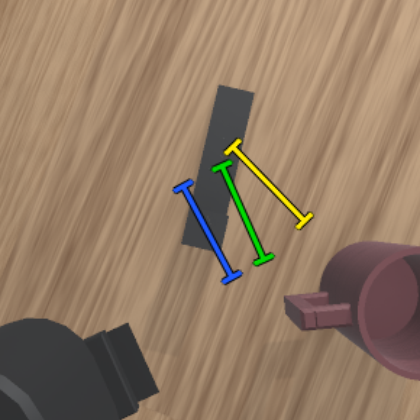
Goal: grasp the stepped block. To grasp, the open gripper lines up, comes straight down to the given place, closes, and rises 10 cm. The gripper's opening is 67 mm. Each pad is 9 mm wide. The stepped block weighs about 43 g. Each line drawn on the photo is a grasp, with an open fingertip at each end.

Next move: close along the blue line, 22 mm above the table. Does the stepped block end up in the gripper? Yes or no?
Yes
